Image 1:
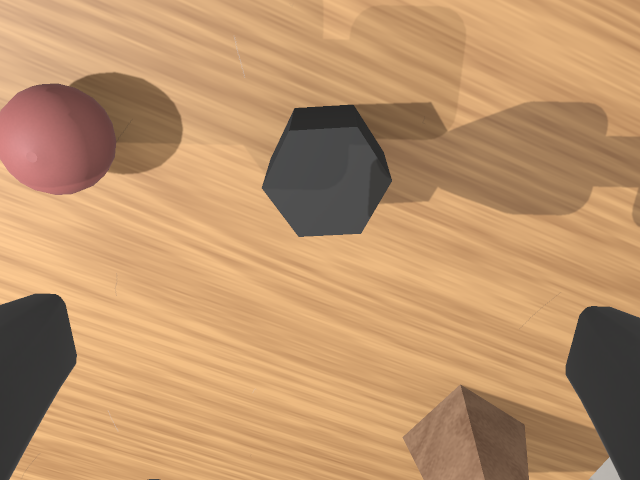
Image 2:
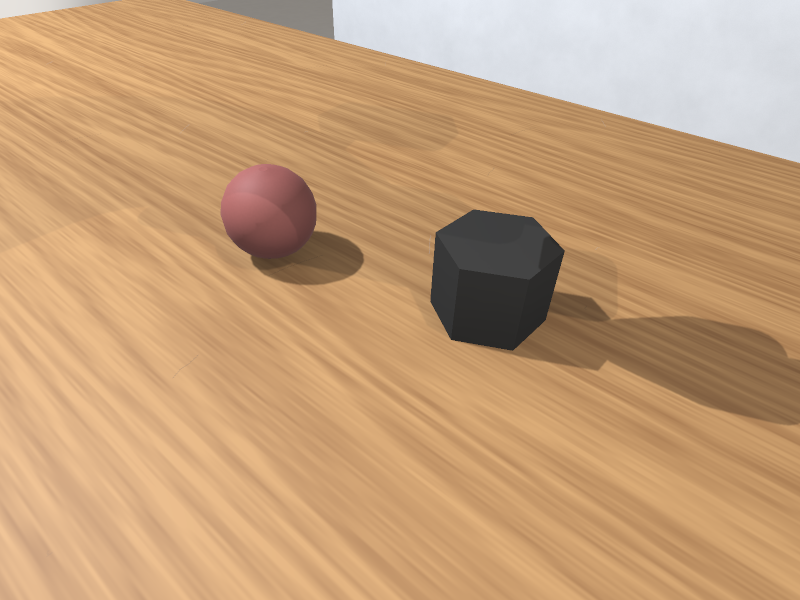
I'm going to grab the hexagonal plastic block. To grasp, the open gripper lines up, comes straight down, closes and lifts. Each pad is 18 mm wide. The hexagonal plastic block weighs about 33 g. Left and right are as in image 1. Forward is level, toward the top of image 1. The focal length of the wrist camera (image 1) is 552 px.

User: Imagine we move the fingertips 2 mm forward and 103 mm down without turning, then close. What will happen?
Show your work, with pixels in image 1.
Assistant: Open fingertips: (187, 159) and (462, 165)
Their height above the table: 5 mm
Way in: clear.
The fingers overlap it by 25 mm from their tips.
Width at the pads: 41 mm
Once gripped, the pads press on it head-on.
Weight: about 33 g
Center of mass: (326, 168), 1 mm horizontally from the middle of where it's gripped
The pads can hold that.
Answer: It's held firmly, and lifts cleanly.
